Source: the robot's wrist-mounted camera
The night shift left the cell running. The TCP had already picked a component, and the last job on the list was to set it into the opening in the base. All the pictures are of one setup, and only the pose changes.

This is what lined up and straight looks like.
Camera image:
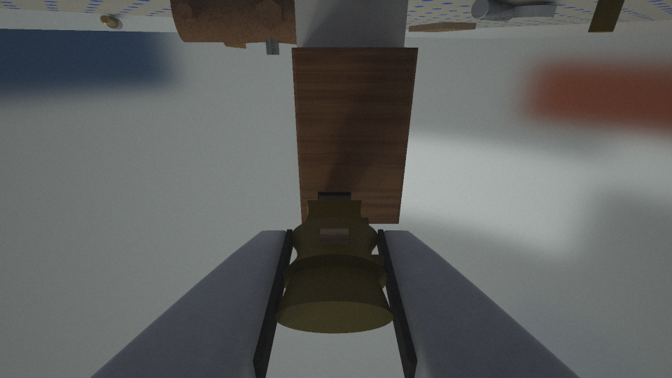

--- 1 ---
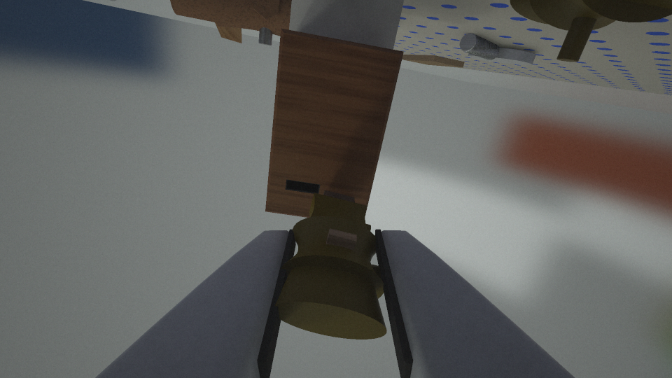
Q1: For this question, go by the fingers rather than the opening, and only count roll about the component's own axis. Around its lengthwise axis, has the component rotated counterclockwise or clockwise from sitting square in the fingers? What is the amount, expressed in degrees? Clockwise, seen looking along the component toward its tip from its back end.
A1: 15° clockwise
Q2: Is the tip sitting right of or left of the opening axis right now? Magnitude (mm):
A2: 12 mm right
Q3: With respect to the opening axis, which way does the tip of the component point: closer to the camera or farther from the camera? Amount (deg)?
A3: 6° closer
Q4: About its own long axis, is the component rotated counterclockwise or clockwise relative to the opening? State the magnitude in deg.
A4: 5° clockwise
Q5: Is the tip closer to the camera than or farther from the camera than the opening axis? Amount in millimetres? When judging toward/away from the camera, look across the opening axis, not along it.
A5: 2 mm farther
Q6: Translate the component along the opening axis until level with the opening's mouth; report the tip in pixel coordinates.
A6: (338, 194)

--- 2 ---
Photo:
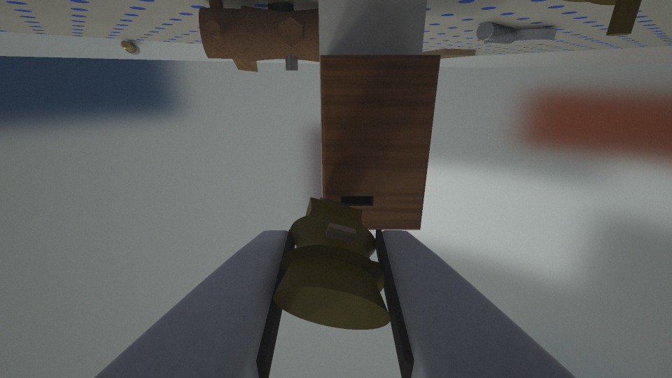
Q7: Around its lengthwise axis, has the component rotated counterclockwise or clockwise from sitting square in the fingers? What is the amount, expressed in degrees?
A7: 15° clockwise
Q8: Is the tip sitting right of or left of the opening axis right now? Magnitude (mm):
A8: 8 mm left
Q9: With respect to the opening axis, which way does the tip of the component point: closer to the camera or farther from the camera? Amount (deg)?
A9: 0°
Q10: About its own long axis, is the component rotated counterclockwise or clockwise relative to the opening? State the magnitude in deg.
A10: 15° clockwise
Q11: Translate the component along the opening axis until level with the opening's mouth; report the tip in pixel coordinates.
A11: (333, 201)

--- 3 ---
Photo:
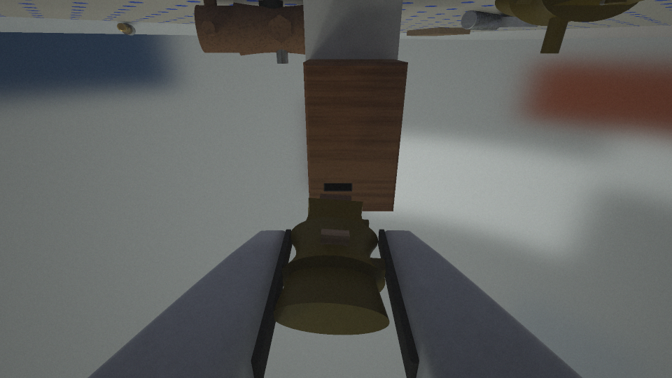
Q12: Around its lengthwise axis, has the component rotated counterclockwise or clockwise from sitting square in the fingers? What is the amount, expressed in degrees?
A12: 4° clockwise
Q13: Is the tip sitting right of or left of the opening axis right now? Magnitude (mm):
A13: 1 mm left
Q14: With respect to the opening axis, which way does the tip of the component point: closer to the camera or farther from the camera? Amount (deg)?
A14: 1° closer
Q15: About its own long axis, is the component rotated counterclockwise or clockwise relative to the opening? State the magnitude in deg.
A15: 4° clockwise
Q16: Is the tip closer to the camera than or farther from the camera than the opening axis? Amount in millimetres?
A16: 5 mm closer
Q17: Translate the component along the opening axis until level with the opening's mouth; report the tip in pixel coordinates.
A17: (335, 175)
